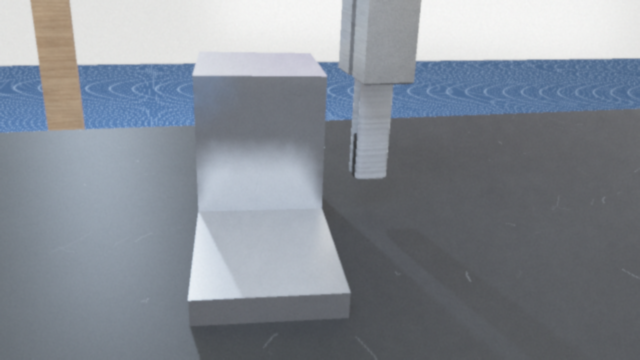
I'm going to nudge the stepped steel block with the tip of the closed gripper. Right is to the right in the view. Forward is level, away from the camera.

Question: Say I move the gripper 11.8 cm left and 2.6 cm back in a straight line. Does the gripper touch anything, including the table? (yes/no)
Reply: yes
